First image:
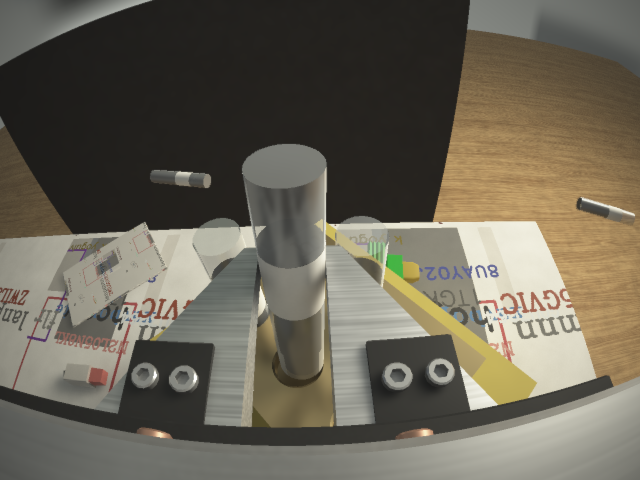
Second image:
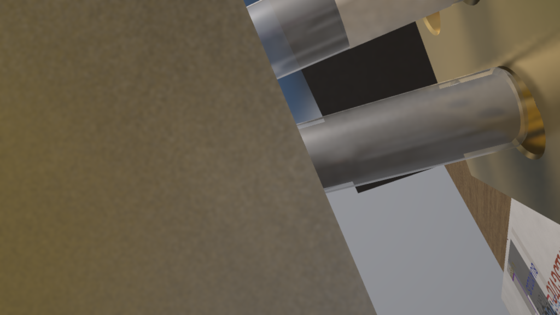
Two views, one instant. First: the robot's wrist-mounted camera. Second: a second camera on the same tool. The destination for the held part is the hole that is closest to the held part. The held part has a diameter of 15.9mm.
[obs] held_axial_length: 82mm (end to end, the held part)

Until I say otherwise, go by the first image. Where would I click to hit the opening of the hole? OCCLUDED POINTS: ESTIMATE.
[297, 363]

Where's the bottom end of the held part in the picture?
[301, 360]

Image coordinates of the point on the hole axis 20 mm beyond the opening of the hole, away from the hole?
[289, 341]

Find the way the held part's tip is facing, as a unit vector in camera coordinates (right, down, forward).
[0.00, 0.70, 0.71]

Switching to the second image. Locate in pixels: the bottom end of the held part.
[509, 105]

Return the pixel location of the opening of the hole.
[515, 112]

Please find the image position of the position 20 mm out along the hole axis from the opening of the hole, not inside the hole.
[412, 149]

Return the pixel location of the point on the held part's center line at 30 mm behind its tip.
[354, 147]

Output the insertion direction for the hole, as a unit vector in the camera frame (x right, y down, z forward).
[0.91, -0.35, -0.21]

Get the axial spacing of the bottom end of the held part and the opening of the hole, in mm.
0.8 mm

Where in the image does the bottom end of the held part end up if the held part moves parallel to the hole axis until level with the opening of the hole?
[513, 104]

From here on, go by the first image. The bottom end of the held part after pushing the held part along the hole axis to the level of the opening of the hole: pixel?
[302, 361]

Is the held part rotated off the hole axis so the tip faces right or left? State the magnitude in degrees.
left, 5°

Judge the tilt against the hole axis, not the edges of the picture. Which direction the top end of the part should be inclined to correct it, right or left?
It should be inclined to the left.

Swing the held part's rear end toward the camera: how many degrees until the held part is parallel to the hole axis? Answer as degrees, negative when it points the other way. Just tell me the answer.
3

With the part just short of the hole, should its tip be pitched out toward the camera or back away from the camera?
Back away from the camera

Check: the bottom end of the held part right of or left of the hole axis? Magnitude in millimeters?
right, 1.8 mm

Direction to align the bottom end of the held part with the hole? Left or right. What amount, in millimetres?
left, 1.8 mm
